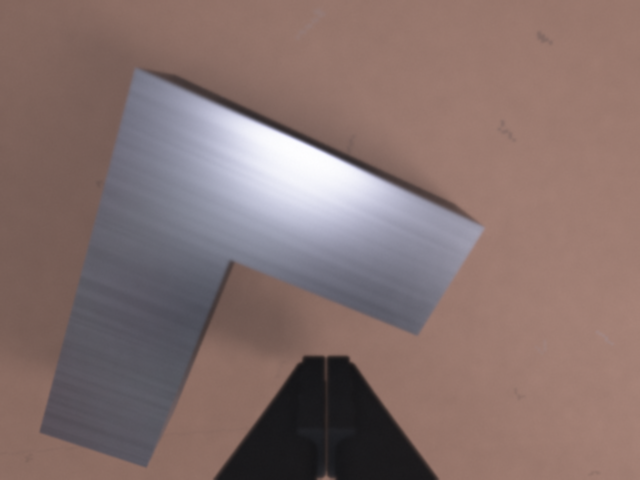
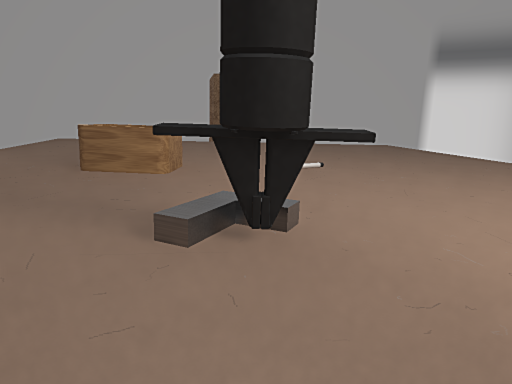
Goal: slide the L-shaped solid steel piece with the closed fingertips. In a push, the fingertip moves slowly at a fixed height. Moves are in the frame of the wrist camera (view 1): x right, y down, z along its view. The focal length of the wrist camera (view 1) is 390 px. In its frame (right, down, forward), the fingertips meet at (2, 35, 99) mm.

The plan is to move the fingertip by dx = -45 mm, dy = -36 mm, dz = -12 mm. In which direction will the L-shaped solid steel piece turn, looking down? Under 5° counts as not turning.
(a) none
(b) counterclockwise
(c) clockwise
c

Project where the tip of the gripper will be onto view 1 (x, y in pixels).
(125, 235)

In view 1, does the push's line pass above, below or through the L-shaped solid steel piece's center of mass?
Below it

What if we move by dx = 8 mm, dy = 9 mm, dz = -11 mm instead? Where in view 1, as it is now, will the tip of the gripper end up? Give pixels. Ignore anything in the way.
(361, 430)
